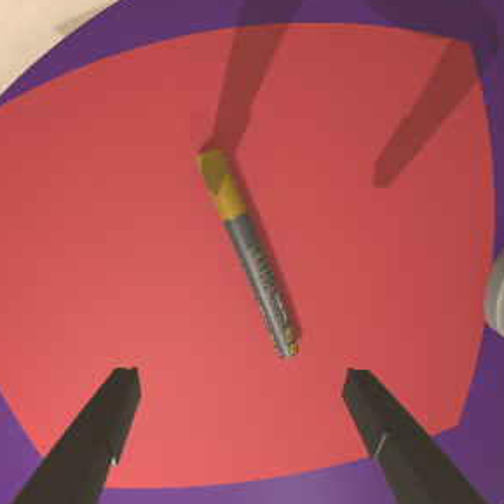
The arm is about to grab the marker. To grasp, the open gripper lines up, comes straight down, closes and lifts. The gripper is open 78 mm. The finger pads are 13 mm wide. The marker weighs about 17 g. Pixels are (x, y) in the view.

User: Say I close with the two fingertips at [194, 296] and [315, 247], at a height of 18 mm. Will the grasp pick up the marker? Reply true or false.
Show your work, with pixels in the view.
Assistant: Way in: clear.
Between the pads: nothing. They close 2 mm short of it.
Answer: false
